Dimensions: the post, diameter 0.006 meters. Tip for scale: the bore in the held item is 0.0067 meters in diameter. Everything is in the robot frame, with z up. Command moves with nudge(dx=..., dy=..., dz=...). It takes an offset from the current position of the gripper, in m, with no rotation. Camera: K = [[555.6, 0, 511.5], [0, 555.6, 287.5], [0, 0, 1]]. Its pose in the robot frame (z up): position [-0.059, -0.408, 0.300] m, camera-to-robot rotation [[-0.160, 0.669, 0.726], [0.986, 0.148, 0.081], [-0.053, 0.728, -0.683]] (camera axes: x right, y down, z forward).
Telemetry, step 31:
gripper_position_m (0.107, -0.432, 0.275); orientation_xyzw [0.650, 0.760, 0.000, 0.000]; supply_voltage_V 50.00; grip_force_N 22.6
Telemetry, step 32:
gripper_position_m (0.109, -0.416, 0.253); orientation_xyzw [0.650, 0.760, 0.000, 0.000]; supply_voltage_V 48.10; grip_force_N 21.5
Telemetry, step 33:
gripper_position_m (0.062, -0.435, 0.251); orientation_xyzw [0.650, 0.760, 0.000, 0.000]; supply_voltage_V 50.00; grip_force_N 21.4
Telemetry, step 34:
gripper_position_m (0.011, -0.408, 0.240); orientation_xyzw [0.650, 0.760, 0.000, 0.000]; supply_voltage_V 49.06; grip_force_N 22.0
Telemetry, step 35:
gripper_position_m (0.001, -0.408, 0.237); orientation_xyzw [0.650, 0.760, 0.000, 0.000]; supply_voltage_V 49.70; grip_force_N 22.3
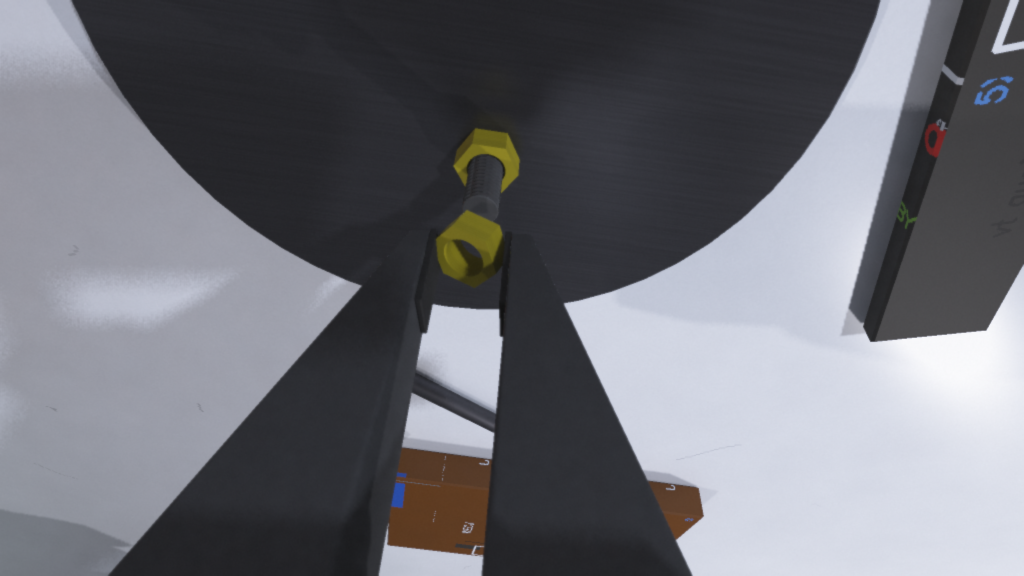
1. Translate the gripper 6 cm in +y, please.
nudge(dx=0.000, dy=0.060, dz=0.000)
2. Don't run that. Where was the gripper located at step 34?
(0.011, -0.408, 0.240)
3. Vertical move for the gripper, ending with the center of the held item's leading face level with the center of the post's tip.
nudge(dx=0.000, dy=0.000, dz=-0.003)
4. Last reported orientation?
[0.650, 0.760, 0.000, 0.000]
